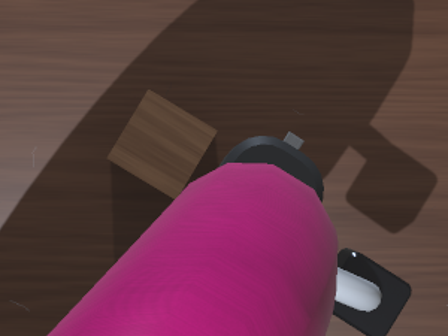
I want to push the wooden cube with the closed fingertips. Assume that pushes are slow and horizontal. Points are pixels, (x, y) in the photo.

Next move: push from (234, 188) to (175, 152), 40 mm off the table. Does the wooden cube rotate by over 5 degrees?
No

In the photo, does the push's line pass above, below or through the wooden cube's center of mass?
Through it

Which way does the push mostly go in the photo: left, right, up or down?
left
